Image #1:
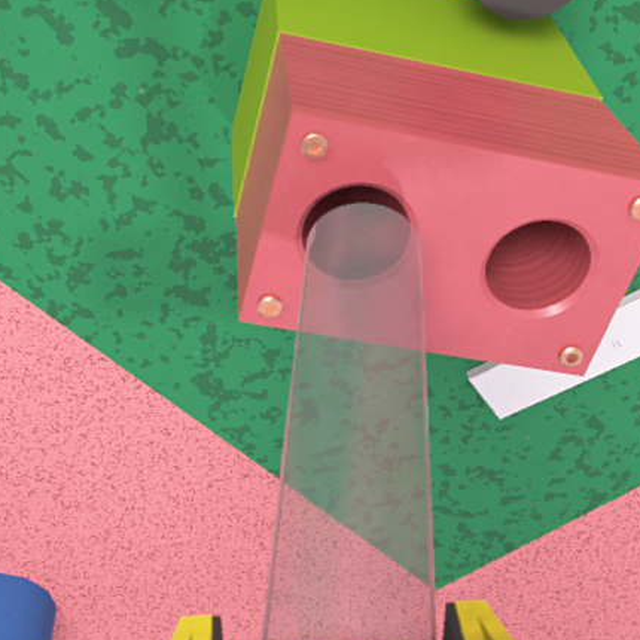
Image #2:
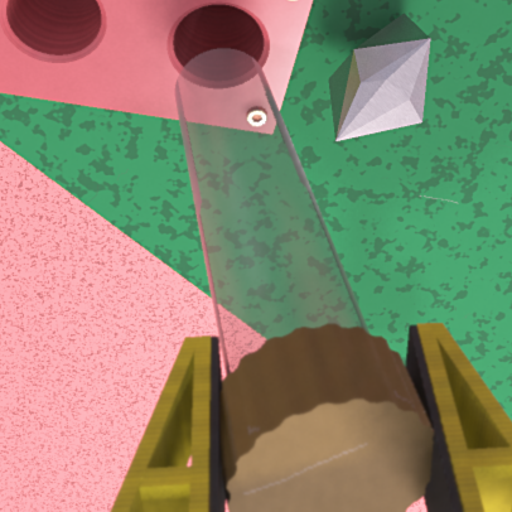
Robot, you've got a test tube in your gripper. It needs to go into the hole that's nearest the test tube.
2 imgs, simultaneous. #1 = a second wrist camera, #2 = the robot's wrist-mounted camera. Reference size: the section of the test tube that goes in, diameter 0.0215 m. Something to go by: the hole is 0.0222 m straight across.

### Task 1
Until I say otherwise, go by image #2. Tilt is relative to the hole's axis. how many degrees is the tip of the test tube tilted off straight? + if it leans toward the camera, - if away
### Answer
-7°

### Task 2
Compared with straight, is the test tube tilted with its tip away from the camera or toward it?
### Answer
It's tilted with its tip away from the camera.

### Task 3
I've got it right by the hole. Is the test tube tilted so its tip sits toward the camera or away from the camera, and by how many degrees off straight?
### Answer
Tip away from the camera, 7°

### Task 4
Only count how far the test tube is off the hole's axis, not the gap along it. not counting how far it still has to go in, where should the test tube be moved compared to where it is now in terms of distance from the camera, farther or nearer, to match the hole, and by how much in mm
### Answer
nearer, 4.4 mm

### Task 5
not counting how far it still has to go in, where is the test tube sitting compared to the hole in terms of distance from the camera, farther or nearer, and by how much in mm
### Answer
farther, 4.4 mm

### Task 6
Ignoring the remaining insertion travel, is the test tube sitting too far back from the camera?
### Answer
Yes.

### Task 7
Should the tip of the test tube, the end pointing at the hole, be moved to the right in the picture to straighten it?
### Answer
Yes

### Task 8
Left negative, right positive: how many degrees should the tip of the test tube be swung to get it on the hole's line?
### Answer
8°

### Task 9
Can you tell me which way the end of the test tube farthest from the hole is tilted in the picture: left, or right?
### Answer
Right
